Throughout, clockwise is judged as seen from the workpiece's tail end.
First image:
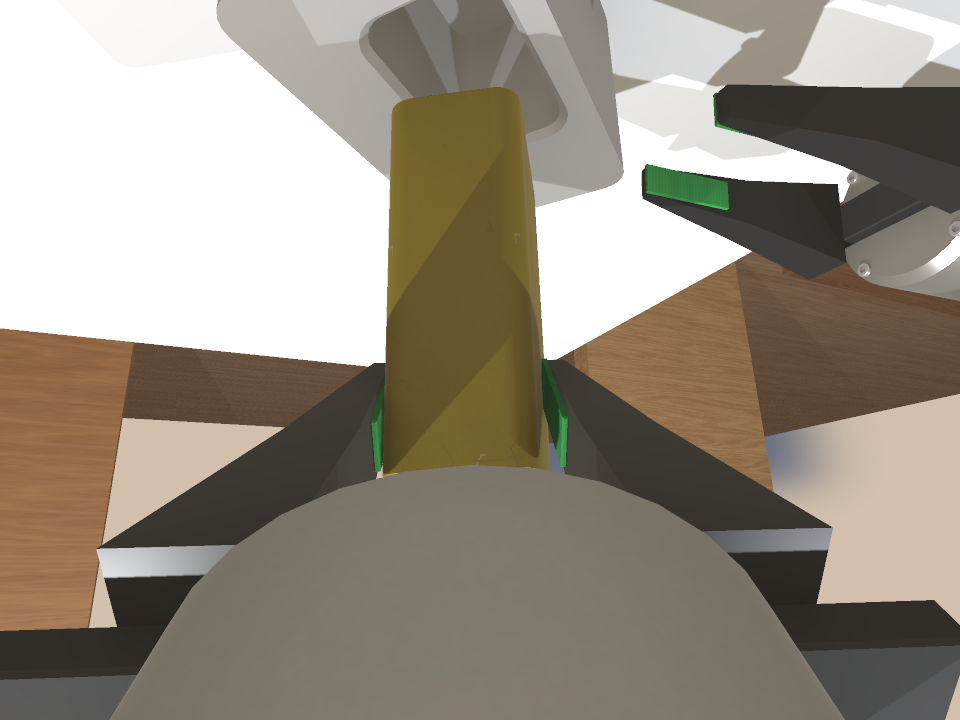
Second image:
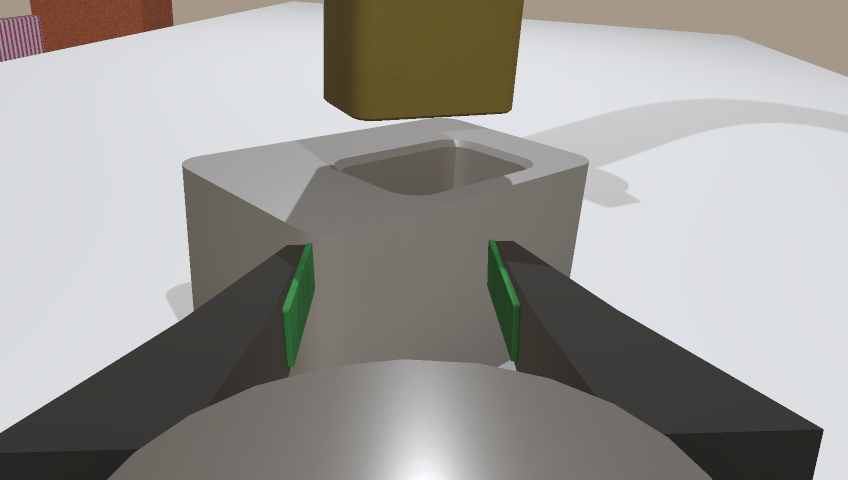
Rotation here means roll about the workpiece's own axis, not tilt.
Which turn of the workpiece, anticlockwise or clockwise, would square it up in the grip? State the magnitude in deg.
10 degrees clockwise

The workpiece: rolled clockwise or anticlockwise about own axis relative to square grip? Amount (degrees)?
10 degrees anticlockwise
